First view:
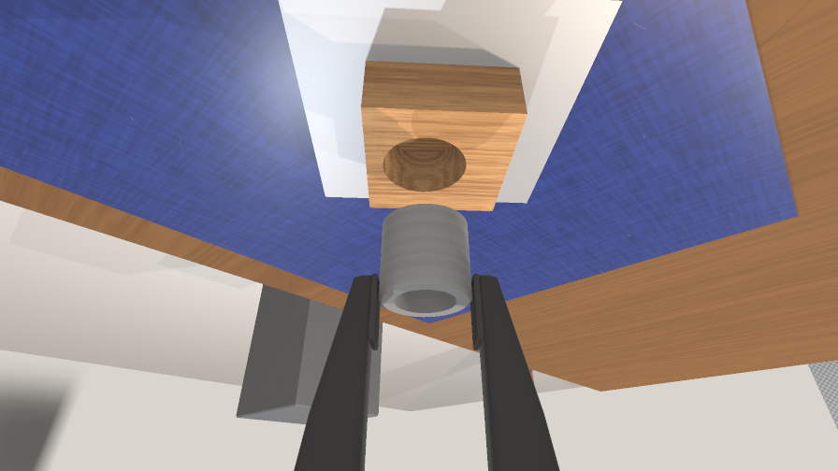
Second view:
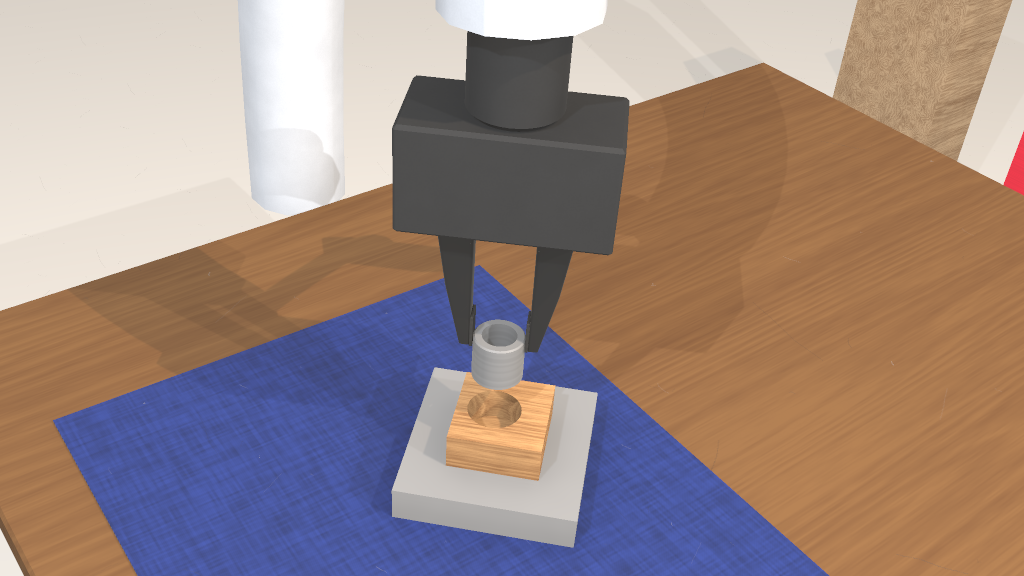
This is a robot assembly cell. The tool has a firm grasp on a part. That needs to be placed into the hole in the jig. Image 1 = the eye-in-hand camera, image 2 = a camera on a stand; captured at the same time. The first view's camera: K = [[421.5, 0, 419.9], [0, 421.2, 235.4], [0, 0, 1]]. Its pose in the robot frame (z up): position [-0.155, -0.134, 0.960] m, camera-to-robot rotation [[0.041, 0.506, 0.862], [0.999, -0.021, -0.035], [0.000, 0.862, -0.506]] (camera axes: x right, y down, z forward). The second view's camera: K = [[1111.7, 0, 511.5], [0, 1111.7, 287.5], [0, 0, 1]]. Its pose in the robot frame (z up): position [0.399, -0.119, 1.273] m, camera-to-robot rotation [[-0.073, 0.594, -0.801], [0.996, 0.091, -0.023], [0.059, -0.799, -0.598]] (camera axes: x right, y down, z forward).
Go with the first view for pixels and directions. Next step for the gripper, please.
It's lined up and straight, so push it straight in.

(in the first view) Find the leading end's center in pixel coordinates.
(424, 227)

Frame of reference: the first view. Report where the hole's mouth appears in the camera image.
(424, 167)

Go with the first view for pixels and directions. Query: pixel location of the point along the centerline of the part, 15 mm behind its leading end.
(425, 270)

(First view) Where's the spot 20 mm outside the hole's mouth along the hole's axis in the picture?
(424, 214)

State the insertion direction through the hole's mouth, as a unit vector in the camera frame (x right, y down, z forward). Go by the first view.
[0.00, -0.86, 0.51]

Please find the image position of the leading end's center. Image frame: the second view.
(497, 372)

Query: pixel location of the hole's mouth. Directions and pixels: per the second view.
(494, 409)

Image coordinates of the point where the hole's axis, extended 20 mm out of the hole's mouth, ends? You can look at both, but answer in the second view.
(496, 381)

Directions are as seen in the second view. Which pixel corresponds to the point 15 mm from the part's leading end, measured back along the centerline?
(498, 350)

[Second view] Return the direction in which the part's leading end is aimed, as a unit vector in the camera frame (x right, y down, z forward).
[-0.06, 0.80, 0.60]

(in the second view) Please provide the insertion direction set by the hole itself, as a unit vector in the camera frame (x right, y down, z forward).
[-0.06, 0.80, 0.60]

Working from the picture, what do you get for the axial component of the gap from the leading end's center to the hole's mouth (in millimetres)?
25.4

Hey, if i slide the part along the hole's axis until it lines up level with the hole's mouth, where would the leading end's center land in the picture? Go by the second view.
(494, 408)

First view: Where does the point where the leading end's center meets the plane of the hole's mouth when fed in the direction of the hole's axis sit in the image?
(424, 165)

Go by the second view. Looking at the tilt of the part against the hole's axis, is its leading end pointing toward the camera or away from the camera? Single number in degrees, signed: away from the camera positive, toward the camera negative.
0
